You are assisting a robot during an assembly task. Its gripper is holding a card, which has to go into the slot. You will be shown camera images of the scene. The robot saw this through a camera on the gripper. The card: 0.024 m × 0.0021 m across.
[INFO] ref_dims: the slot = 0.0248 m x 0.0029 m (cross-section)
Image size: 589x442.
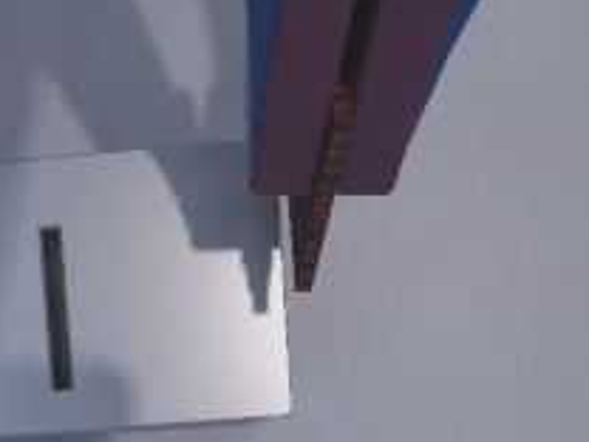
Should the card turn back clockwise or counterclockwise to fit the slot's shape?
counterclockwise
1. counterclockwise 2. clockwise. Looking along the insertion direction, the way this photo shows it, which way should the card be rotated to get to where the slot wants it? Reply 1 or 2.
1
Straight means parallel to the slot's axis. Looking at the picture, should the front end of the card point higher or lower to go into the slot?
higher
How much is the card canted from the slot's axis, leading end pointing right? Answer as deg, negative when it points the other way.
-4.6
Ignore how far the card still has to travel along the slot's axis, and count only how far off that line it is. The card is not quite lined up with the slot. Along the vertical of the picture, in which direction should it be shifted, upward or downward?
Downward
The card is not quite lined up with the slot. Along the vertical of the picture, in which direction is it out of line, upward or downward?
Upward
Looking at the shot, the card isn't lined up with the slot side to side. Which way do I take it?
Left
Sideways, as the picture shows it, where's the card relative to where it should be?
Too far right
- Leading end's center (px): (296, 220)
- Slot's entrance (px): (55, 308)
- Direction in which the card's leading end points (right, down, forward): [0.00, 0.44, 0.90]
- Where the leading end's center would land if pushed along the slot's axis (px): (291, 234)
